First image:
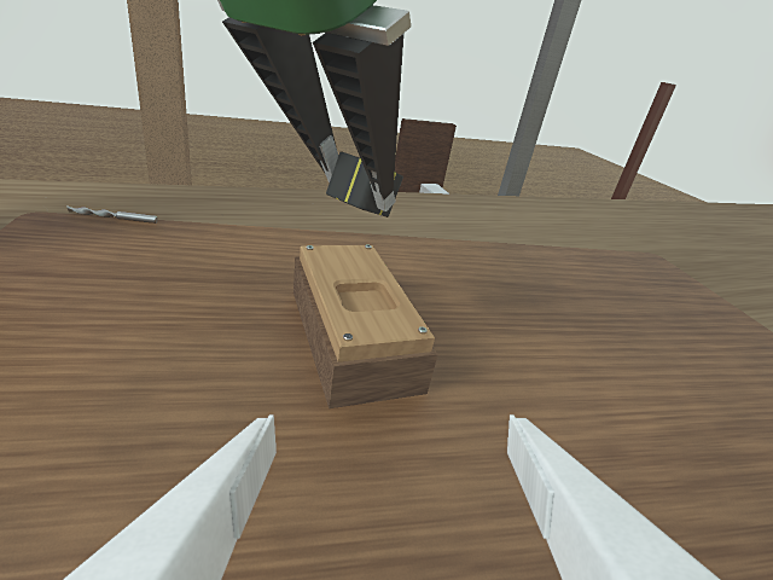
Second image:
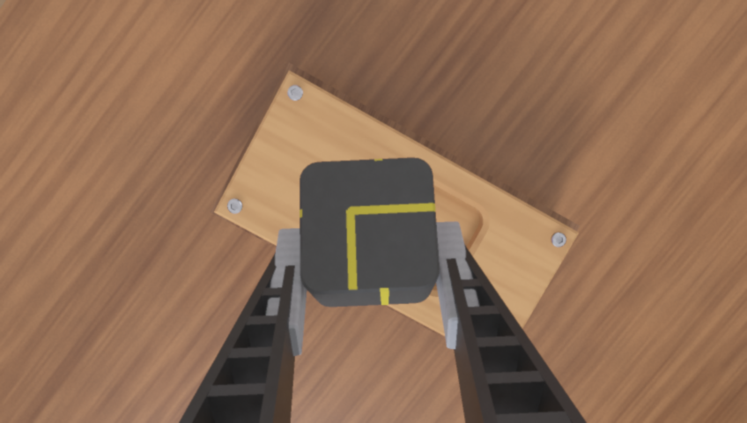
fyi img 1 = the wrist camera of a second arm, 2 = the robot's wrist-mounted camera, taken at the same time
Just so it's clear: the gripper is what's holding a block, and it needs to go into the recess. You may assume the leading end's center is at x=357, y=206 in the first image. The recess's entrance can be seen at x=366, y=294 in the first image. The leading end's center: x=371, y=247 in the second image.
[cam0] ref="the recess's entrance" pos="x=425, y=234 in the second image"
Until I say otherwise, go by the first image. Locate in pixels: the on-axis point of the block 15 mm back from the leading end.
x=366, y=181
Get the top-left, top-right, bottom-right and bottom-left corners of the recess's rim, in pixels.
x=334, y=281, x=382, y=279, x=399, y=307, x=347, y=310
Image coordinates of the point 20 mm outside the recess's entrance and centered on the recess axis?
x=370, y=265
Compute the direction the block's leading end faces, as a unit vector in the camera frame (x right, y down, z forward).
[-0.35, 0.91, 0.20]
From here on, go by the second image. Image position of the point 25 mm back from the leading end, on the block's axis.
x=367, y=223
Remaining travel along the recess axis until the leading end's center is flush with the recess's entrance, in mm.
48.9 mm
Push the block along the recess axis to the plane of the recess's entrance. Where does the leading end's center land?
x=369, y=223
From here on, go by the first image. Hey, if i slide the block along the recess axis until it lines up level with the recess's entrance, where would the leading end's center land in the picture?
x=348, y=278
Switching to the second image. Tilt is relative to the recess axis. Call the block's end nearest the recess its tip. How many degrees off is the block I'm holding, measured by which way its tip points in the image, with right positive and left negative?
2°
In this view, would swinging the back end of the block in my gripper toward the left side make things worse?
Yes
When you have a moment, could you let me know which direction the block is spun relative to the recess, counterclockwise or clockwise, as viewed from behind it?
Counterclockwise
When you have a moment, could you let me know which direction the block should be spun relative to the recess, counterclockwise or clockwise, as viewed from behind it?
Clockwise
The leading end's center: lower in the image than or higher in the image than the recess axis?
Higher
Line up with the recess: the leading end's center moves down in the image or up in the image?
Down
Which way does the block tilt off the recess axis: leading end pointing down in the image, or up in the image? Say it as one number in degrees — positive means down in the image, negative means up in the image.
+21
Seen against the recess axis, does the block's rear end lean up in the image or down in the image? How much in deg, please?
Up, 21°
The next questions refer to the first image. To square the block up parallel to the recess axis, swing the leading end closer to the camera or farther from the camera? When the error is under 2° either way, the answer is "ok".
Farther
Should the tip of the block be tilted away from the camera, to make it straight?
Yes
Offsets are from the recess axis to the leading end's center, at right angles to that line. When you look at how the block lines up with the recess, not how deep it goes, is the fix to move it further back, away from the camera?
No
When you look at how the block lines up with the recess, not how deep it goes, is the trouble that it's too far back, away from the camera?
Yes
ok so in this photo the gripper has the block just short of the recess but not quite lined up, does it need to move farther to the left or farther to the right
farther to the right
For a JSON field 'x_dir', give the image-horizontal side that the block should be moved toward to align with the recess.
right
